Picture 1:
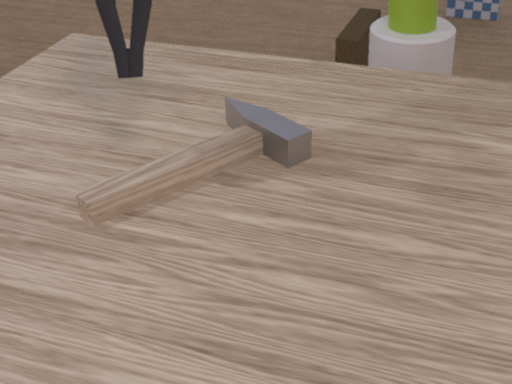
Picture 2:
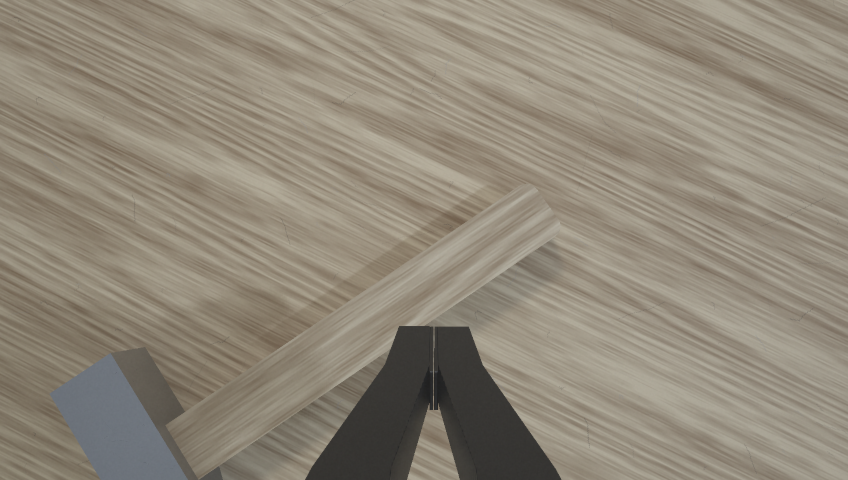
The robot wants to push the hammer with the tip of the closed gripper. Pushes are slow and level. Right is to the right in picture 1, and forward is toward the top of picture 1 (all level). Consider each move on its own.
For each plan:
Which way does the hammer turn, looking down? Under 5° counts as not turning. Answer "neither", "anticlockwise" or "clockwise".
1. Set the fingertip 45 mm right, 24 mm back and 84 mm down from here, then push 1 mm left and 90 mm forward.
clockwise
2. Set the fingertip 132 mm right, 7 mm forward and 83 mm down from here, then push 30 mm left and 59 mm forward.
anticlockwise
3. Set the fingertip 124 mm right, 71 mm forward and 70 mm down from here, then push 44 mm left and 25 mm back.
neither
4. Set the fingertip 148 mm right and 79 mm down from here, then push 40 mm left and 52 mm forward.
anticlockwise
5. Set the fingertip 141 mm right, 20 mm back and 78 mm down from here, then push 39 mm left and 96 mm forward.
anticlockwise
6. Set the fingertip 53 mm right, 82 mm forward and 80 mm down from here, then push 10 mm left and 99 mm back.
anticlockwise
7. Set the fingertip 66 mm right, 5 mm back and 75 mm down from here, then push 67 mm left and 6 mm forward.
clockwise
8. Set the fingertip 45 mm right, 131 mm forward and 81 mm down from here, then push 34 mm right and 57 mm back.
neither
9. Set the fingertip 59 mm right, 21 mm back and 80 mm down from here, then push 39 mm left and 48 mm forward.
clockwise
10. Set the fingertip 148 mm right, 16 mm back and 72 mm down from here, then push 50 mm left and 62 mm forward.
neither
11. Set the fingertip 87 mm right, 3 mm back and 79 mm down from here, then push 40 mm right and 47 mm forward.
anticlockwise
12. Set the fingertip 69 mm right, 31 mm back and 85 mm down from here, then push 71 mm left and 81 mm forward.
clockwise
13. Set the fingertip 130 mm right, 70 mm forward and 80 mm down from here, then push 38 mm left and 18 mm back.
neither
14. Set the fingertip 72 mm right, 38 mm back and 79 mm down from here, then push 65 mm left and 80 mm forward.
clockwise
